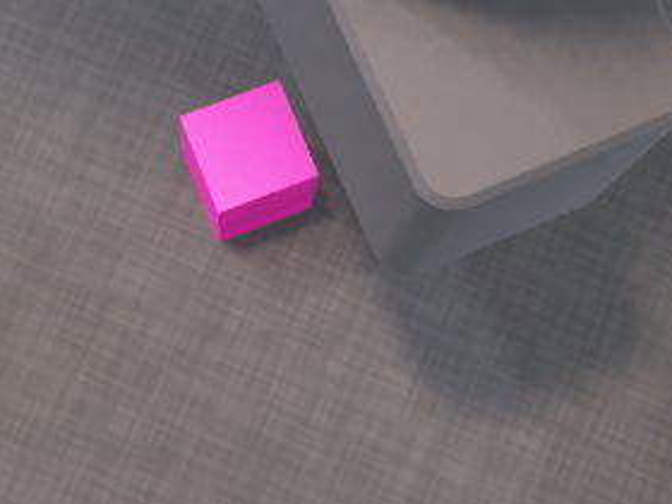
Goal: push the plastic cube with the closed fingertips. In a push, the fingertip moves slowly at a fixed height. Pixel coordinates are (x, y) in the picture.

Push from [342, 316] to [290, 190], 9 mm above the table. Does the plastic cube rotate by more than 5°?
Yes.
